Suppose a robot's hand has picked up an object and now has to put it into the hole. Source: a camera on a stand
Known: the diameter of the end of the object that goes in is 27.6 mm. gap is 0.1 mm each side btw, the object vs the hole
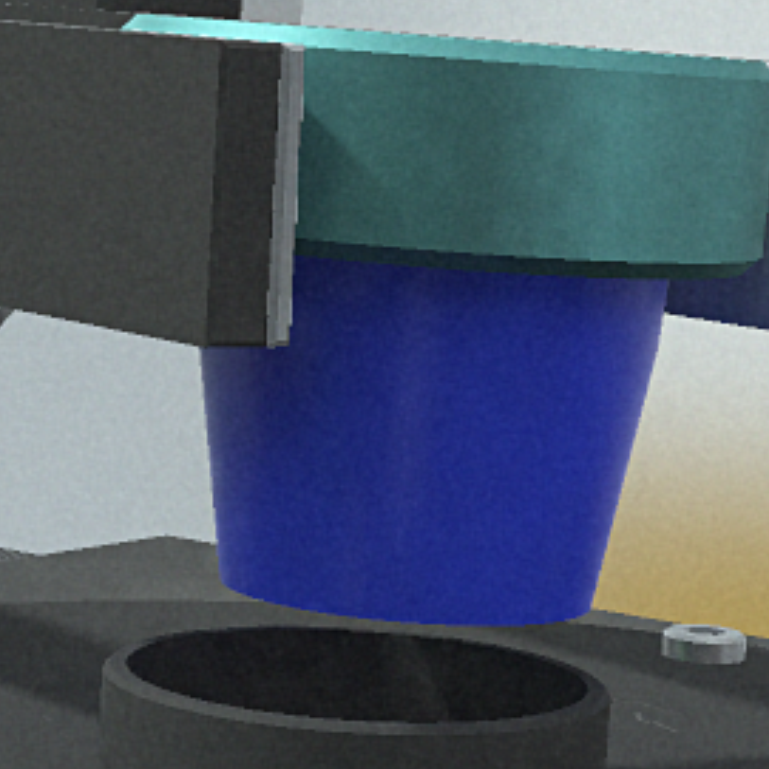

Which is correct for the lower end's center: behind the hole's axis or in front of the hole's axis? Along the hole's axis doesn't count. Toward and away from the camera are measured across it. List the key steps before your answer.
Lower end at (405, 591), hole at (357, 673)
Gap along the axis ≈ 4.6 mm
Pushed straight in, it lands at (400, 666)
Its miss has a component of 9.0 px away from the viewer
Scale that way ≈ 3.18 px/mm
Offset = 9.0 / 3.18 = 2.8 mm
=> behind
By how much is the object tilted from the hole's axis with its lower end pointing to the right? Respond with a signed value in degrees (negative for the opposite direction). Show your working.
Lower end at (405, 591)
30 mm back along its center line: (446, 86)
If it were straight, that would be at (437, 85)
The difference has a component of 8.8 px to the right
At about 17.09 px/mm, that's 8.8 / 17.09 = 0.5 mm
Its top leans asin(0.5 / 30) = 1° that way, so its lower end points to the left
=> -1
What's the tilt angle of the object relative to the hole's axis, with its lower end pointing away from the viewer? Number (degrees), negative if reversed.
-1
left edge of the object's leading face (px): (220, 577)
